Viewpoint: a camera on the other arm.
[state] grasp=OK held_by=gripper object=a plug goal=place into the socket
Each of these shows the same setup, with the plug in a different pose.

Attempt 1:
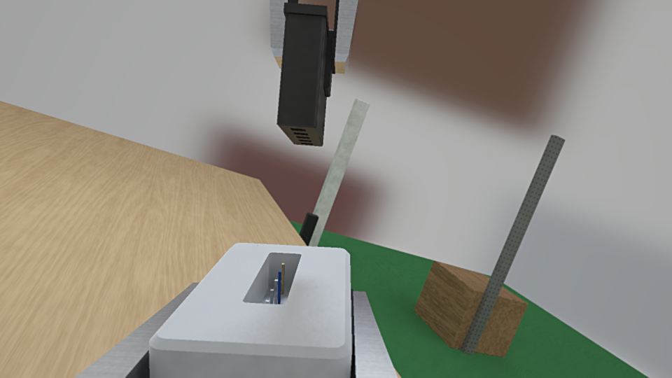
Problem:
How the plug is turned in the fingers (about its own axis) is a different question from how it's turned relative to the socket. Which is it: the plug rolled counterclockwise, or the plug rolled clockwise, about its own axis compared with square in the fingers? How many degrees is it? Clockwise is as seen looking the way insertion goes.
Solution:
0°
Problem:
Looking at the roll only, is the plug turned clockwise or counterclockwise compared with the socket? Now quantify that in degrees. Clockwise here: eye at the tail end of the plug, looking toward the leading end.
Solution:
0°
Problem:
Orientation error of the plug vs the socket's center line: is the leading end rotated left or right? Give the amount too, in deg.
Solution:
3° left
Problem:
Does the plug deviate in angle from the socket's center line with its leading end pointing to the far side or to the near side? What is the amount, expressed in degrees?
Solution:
11° to the near side
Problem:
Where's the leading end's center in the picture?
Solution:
(303, 137)
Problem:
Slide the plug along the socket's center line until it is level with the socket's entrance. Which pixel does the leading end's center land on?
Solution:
(298, 265)

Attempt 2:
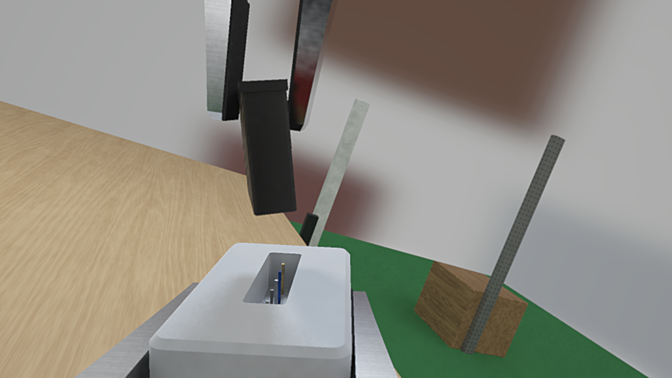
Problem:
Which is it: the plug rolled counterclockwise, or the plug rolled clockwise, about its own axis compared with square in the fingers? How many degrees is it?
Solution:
14° counterclockwise
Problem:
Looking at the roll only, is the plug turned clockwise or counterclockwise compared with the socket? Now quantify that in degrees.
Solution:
15° counterclockwise
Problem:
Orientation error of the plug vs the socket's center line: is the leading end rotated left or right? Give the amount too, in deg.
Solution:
7° right
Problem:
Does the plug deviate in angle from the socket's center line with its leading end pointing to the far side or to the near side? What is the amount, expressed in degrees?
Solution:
2° to the near side
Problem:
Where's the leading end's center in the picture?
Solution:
(269, 201)
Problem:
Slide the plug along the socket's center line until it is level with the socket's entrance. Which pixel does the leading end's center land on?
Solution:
(267, 277)

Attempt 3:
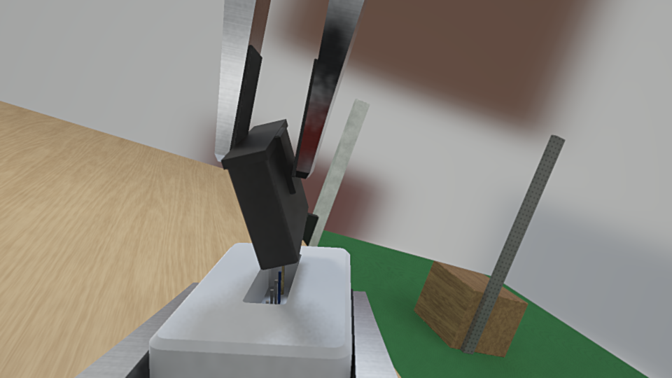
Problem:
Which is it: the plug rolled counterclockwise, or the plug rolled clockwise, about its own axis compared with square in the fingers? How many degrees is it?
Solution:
3° counterclockwise
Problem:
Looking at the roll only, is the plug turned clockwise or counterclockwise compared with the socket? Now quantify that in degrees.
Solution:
0°
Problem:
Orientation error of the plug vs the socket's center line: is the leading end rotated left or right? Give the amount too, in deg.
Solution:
17° right
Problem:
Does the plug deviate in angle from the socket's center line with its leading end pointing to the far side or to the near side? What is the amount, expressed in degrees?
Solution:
7° to the far side
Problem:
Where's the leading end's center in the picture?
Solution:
(288, 234)
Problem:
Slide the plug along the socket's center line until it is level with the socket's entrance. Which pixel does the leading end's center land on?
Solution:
(286, 269)

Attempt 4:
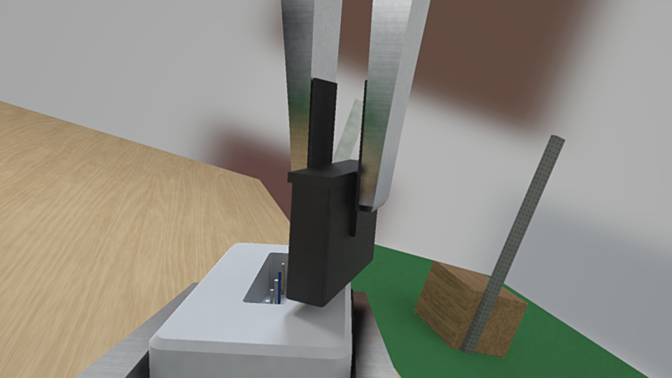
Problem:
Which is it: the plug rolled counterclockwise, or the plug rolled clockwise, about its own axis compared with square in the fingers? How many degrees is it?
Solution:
0°
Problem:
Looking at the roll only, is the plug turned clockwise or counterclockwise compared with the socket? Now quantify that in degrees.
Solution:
20° clockwise
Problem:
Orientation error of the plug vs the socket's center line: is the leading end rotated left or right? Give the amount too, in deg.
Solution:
1° left
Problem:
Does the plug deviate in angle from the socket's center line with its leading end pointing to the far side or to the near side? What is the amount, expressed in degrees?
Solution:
0°
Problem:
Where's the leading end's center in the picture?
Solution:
(335, 277)
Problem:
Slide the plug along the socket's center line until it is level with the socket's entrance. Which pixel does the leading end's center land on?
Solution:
(334, 286)

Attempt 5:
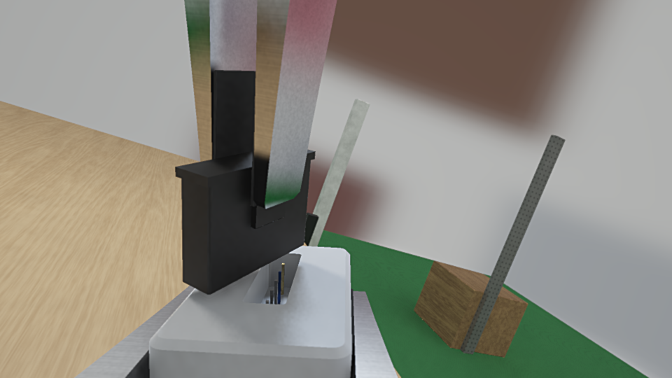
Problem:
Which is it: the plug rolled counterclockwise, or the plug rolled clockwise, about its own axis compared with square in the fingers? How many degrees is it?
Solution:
0°
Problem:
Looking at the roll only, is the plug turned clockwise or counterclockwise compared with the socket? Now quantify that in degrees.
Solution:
30° clockwise
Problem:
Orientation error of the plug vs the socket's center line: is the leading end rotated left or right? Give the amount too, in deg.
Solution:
1° left
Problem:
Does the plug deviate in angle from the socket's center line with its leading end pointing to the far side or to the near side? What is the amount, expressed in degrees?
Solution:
8° to the far side
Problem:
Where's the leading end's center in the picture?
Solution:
(249, 261)
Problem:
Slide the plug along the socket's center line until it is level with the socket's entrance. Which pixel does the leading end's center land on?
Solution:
(249, 275)

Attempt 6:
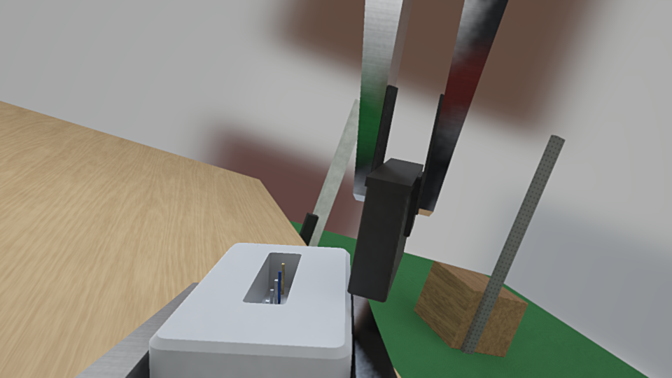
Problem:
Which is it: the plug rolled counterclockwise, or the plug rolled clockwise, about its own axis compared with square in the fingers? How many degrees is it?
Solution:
0°
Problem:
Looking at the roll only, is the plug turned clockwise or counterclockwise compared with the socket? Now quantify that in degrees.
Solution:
14° clockwise
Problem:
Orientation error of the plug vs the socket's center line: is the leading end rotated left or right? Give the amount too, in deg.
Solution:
7° left
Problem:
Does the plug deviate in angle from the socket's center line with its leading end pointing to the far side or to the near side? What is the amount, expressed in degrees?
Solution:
3° to the far side
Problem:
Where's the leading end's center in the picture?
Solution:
(378, 270)
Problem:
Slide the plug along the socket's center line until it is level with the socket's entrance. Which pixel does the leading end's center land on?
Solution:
(378, 278)

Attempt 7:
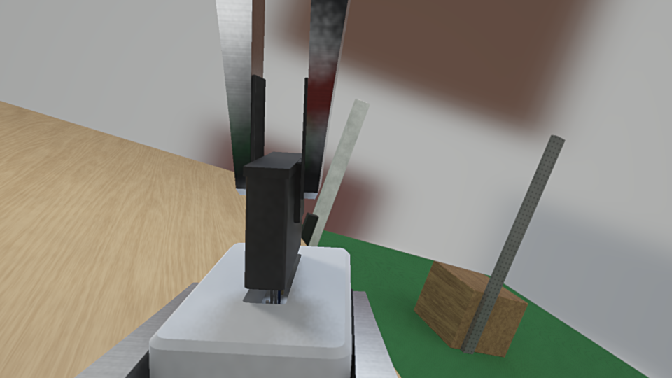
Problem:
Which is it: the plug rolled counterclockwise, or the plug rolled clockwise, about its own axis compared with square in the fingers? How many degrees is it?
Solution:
0°
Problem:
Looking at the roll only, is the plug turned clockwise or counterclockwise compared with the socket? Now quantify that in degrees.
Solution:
0°
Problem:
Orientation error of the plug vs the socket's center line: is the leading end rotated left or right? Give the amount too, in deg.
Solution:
0°
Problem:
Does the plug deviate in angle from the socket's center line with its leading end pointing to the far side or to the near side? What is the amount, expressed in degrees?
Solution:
0°
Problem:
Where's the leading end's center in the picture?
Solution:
(276, 263)
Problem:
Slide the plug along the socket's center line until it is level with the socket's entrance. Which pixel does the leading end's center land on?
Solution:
(276, 274)

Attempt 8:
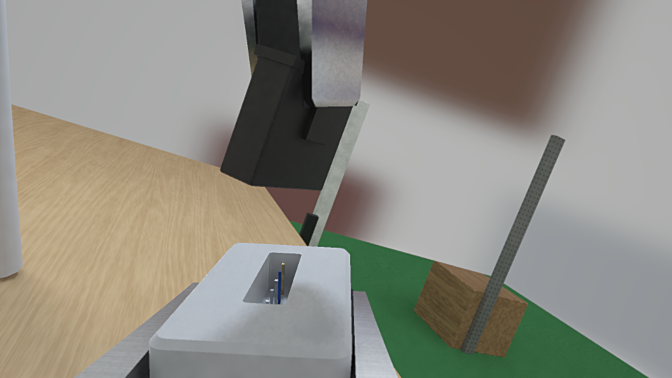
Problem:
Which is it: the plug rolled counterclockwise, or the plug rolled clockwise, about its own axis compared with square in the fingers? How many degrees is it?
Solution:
30° counterclockwise
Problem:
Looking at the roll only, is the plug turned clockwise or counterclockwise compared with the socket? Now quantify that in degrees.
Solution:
23° clockwise
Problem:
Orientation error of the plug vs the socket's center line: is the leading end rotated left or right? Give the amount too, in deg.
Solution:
18° left
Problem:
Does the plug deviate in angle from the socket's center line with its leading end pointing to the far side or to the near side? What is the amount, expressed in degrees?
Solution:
1° to the near side
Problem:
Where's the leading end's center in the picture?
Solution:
(277, 182)
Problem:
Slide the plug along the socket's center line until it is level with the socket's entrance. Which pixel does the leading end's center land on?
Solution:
(274, 278)
